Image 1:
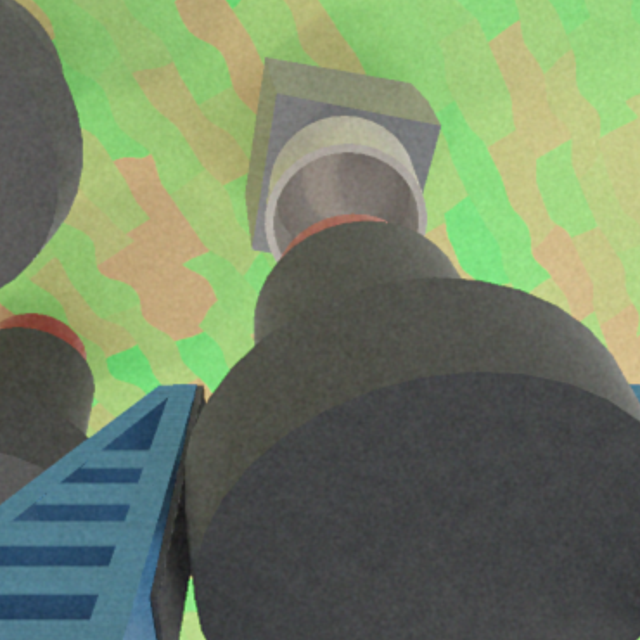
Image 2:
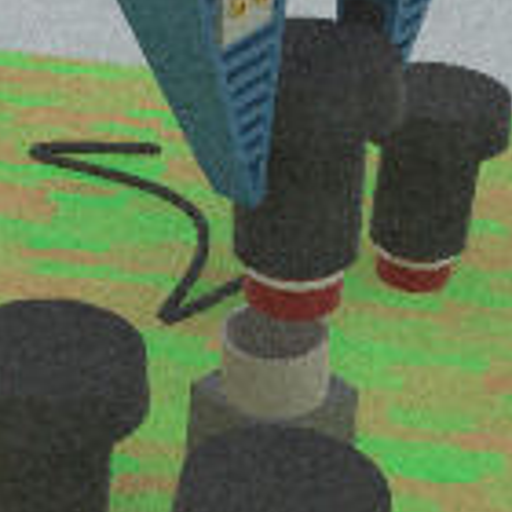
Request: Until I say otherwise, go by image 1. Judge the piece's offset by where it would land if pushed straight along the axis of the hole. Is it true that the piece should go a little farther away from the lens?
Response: No

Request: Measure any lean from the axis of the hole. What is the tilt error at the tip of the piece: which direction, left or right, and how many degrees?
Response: Left, 5°
